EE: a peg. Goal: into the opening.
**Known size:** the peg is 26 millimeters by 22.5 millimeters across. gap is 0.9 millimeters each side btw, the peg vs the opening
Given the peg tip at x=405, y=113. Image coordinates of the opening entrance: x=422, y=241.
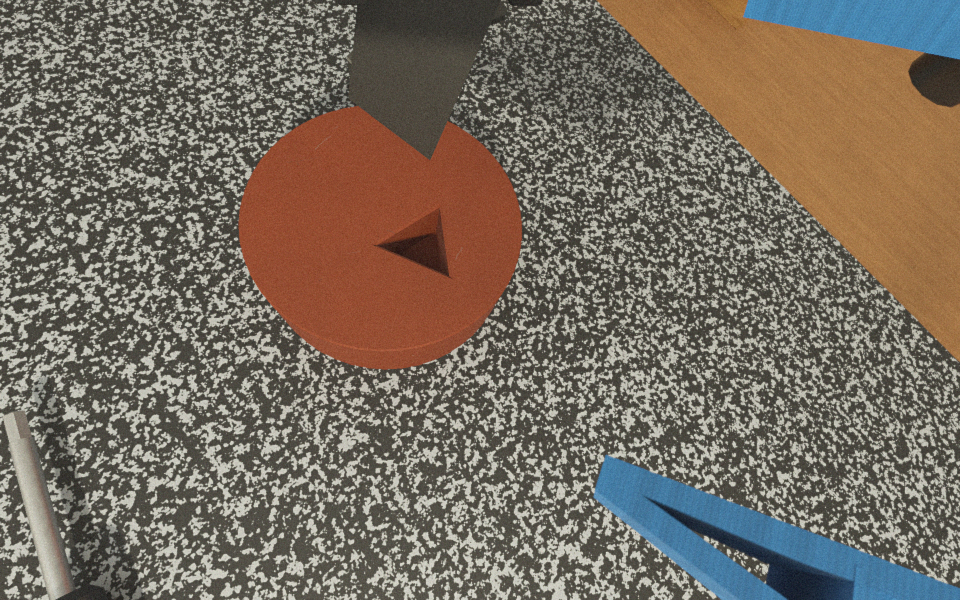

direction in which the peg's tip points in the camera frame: [-0.34, 0.23, 0.91]
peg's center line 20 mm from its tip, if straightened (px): x=405, y=51
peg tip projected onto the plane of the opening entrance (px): x=404, y=210

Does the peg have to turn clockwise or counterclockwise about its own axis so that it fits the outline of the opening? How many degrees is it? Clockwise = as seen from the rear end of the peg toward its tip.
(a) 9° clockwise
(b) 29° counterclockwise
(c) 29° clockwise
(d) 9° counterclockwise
d

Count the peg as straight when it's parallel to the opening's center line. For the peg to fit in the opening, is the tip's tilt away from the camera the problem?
Yes

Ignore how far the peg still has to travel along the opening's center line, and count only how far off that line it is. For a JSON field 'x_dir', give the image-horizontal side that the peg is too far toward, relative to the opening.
left

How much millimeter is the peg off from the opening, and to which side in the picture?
7.2 mm to the left

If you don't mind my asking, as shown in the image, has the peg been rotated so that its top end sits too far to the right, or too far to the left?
Its top end sits 10° too far to the right.

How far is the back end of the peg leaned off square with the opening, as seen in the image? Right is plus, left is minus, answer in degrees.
10°

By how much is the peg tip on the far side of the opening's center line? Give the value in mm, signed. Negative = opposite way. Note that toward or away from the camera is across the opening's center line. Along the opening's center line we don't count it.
12.4

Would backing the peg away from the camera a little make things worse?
Yes
